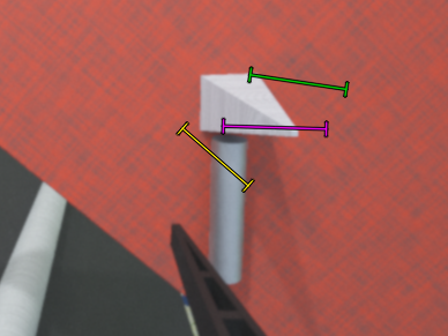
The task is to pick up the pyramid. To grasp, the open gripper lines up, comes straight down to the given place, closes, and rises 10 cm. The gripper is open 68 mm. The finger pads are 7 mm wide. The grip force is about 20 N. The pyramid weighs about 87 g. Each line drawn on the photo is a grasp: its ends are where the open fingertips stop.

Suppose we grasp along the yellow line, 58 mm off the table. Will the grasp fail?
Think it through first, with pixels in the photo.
Open fingertips: [182, 128] and [248, 185]
Way in: clear.
Between the pads: nothing. They close 22 mm to the side of it.
Answer: Yes.
